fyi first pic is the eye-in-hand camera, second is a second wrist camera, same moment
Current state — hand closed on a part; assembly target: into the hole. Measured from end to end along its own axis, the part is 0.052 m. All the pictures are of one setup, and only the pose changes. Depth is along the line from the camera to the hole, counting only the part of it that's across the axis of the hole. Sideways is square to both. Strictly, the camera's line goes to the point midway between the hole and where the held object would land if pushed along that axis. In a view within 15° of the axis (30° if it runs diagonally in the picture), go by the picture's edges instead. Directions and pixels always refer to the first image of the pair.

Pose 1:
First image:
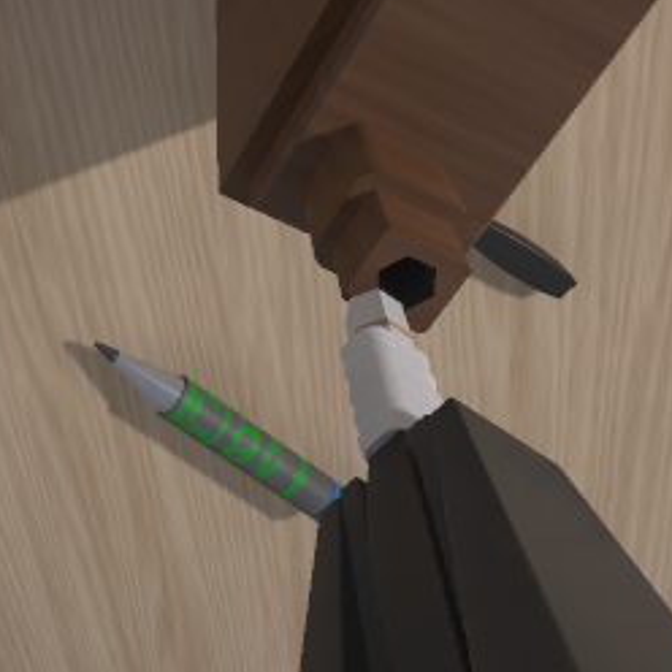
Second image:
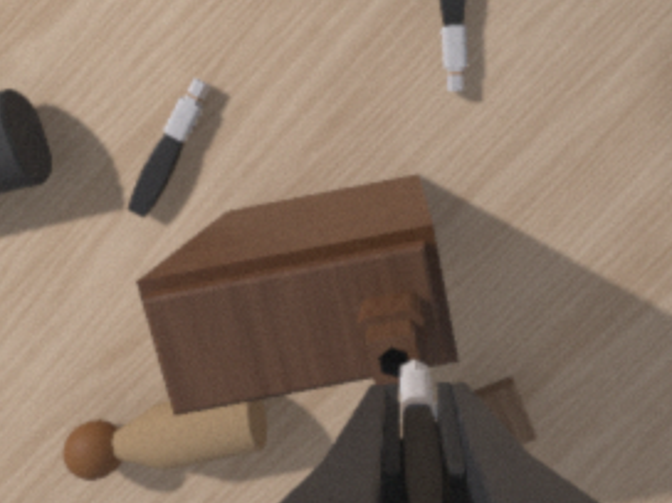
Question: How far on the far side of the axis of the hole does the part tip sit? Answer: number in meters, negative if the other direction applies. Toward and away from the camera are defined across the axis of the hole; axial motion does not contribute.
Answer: +0.0009
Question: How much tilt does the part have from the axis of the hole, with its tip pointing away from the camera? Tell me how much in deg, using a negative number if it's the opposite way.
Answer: 0
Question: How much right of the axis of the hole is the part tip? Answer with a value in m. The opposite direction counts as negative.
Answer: -0.0041
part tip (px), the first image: (372, 311)

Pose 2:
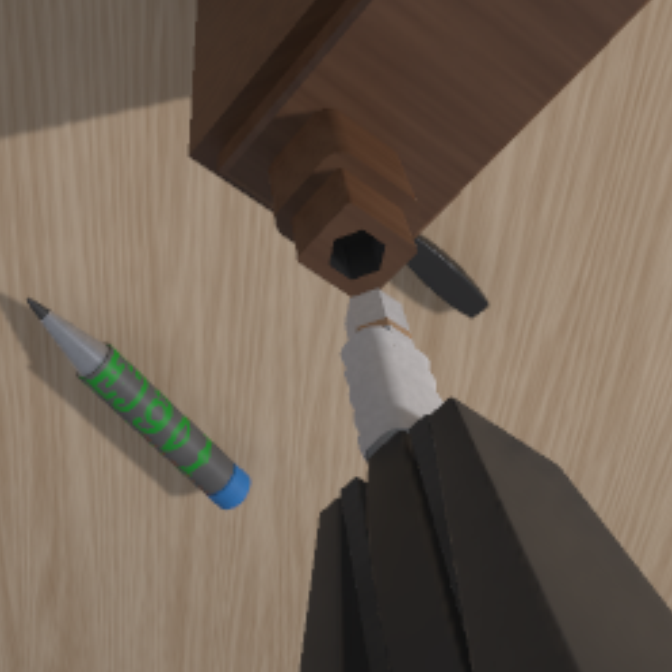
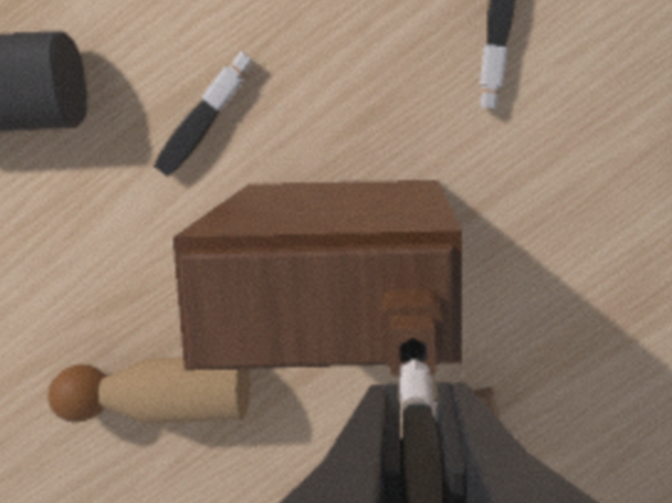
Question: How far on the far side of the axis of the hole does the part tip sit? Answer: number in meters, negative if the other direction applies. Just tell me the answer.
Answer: 0.0000
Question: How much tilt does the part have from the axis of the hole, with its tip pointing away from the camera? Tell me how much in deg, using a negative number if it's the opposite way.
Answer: 0
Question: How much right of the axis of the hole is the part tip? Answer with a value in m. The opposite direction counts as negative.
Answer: 0.0000
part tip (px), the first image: (372, 311)

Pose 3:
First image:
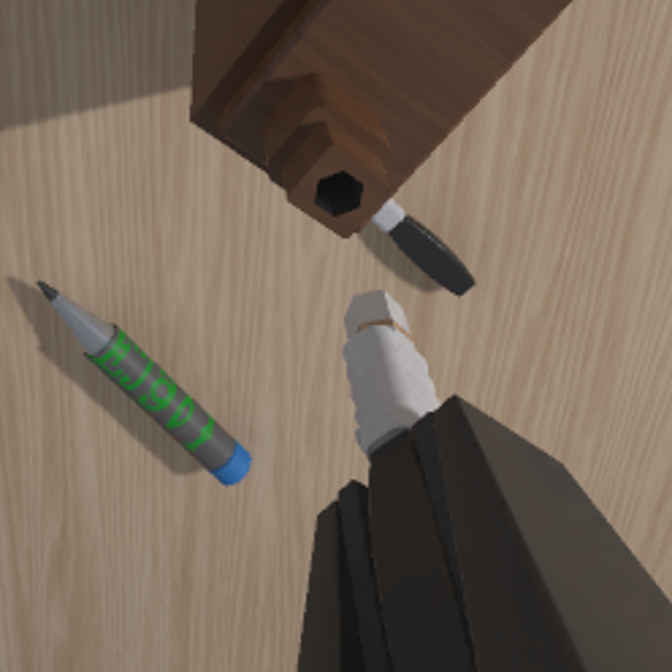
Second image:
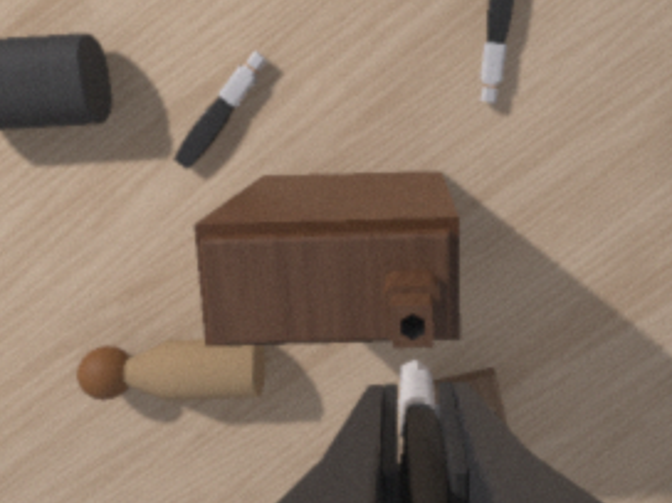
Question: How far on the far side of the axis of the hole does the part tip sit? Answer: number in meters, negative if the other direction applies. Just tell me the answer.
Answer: +0.0002
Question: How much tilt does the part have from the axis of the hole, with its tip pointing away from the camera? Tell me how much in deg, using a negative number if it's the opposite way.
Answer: -1
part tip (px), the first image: (372, 311)

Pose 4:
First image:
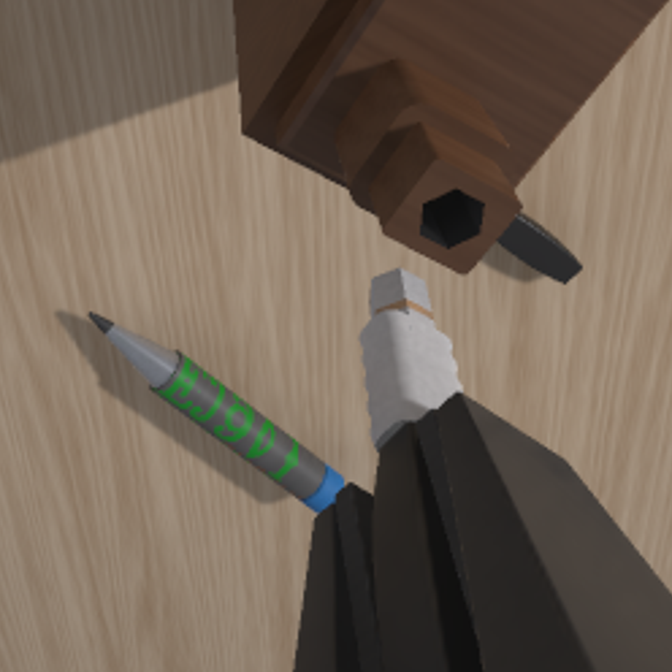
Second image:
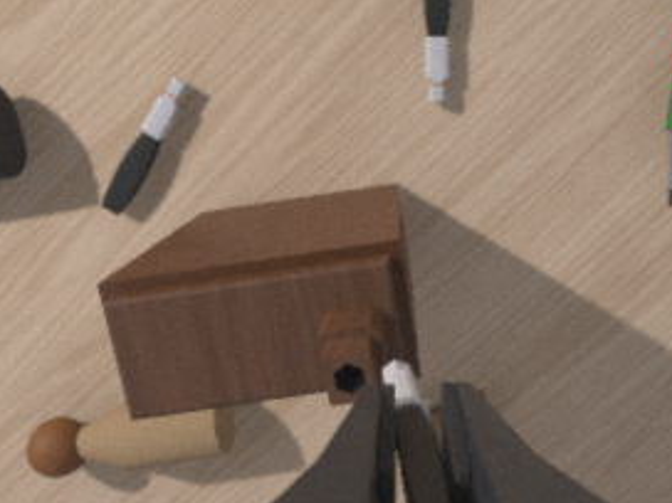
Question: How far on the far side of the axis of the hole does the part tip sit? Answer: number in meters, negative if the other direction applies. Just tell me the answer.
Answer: +0.0054
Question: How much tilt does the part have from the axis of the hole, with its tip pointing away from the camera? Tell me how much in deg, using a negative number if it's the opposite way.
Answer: -2
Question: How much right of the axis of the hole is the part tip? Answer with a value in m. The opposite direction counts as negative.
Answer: -0.0075
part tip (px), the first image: (396, 290)

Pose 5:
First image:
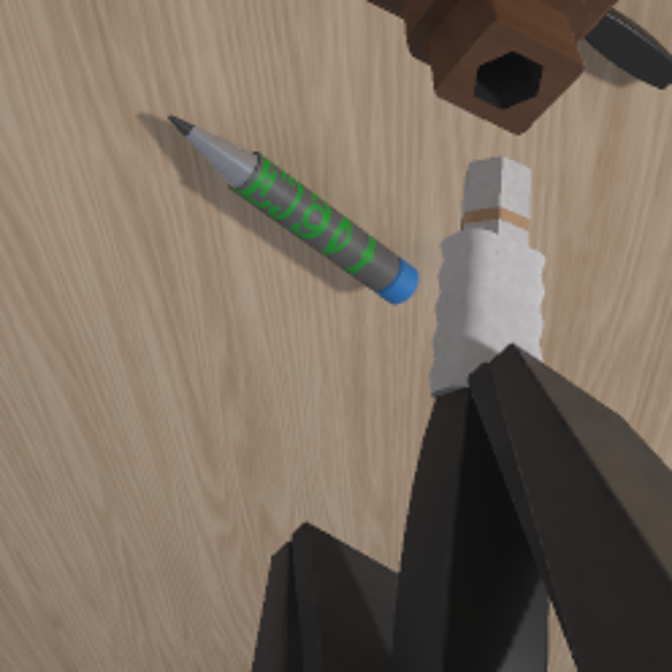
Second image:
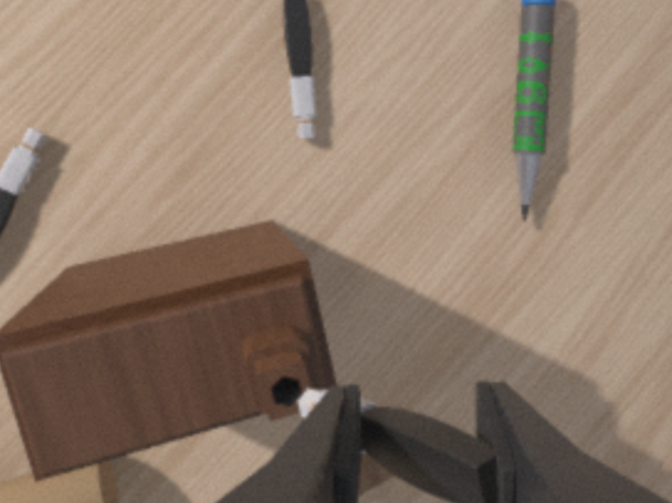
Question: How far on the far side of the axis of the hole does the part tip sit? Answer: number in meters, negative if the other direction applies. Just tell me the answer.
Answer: +0.0024
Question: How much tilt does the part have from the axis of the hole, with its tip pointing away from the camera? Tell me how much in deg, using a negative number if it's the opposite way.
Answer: -15
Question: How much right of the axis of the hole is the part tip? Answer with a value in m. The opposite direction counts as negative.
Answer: -0.0027
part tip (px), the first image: (497, 173)
